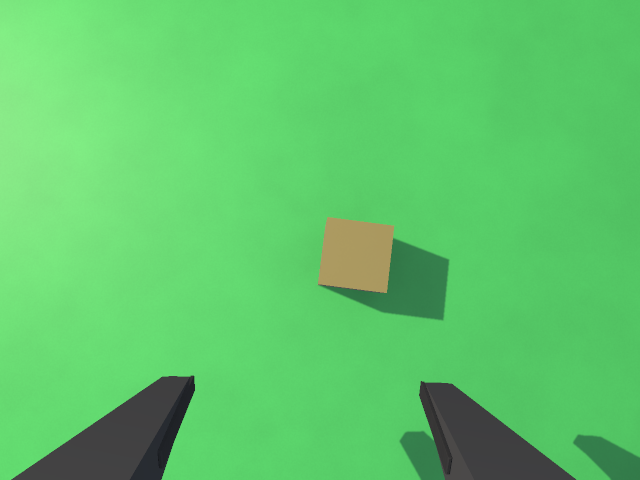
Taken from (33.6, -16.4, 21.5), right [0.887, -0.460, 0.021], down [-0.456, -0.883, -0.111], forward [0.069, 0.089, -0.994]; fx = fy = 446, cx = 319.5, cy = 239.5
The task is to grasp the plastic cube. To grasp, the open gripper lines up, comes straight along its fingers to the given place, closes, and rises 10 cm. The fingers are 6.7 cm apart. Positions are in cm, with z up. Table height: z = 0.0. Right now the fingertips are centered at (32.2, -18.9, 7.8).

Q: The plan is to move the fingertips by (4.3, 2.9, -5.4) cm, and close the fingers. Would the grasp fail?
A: No.
